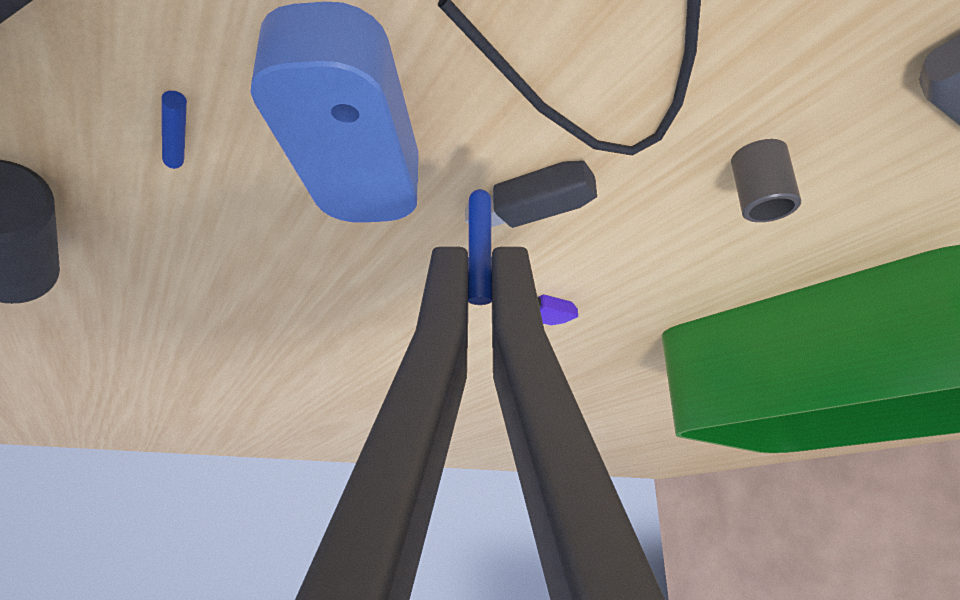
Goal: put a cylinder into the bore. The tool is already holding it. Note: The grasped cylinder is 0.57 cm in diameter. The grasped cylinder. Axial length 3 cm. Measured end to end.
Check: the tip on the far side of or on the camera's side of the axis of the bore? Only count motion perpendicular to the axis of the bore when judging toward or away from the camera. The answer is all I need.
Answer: far side

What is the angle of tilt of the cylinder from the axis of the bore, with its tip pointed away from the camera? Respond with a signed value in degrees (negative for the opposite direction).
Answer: -2

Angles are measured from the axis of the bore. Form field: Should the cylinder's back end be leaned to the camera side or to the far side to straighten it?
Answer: The back end should be leaned 2° to the camera side.

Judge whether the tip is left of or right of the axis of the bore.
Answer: right

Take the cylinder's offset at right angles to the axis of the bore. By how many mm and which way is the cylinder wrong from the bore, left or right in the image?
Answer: 32 mm right

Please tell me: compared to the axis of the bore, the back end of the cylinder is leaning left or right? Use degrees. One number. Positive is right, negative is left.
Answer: -1
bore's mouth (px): (345, 113)
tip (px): (480, 190)
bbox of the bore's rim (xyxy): [331, 104, 359, 122]
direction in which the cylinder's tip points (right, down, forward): [0.00, -0.94, 0.35]
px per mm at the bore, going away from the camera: 3.0
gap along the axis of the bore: 7 mm
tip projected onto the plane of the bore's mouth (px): (479, 166)
